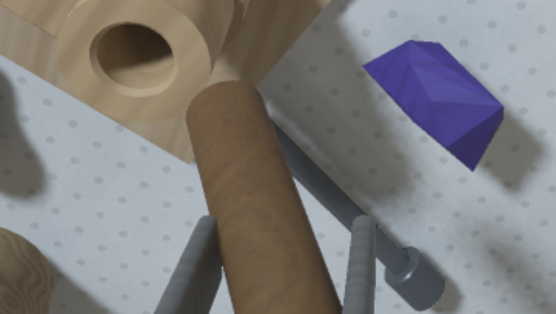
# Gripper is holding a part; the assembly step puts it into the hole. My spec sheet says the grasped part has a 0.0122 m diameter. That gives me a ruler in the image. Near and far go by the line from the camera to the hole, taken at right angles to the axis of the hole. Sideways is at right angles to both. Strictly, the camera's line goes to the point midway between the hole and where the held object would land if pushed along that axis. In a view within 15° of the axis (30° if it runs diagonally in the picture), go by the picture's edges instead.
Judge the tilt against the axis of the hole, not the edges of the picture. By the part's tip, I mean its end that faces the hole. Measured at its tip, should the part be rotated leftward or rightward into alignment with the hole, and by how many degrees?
Rightward, 21°
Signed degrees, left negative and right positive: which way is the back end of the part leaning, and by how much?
+21°
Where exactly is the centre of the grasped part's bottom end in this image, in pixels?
(225, 112)
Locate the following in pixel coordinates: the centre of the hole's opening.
(133, 60)
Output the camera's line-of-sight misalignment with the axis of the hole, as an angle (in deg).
37 degrees
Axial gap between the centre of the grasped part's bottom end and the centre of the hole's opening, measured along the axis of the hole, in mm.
13.7 mm
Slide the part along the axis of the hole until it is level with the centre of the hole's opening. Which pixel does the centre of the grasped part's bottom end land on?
(240, 64)
